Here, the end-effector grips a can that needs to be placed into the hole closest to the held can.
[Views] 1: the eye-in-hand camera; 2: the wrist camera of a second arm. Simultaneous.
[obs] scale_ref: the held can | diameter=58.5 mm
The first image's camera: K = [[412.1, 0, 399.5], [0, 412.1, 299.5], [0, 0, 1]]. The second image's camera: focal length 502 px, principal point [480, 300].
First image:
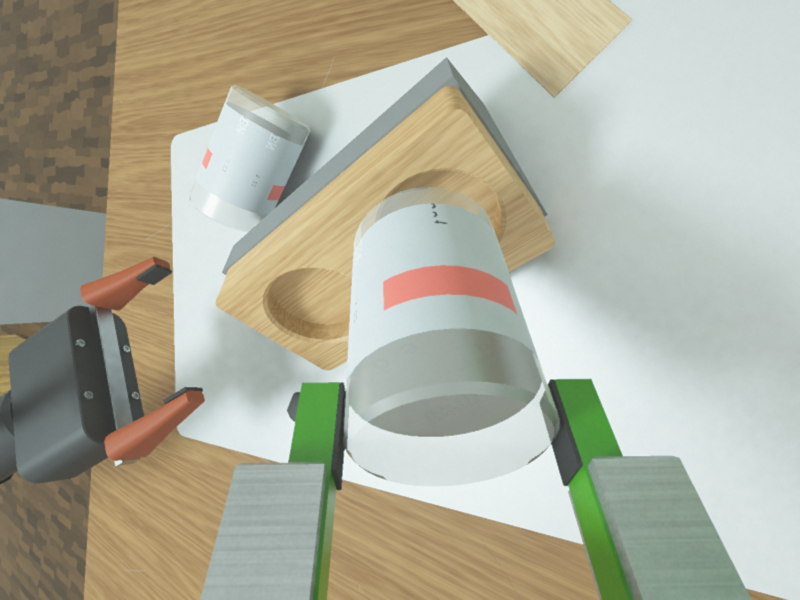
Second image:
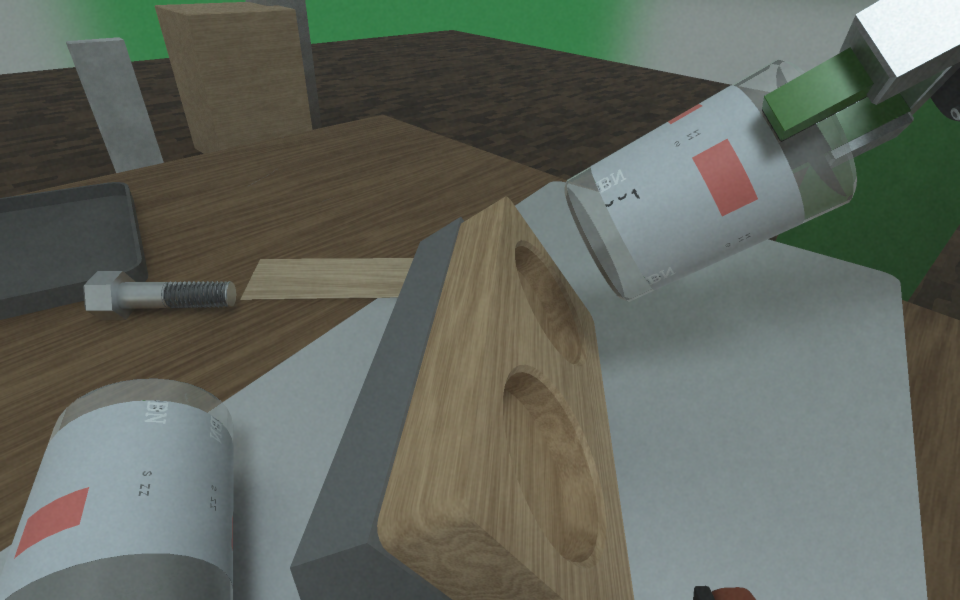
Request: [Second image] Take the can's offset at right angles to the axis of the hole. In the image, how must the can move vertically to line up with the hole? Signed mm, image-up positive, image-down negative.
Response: -15.2 mm
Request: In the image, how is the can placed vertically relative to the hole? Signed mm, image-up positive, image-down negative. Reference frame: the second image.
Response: +15.2 mm
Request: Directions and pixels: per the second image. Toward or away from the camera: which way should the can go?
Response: Away from the camera
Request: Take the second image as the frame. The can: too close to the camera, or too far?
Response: Too close
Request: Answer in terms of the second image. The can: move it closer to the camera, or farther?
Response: Farther
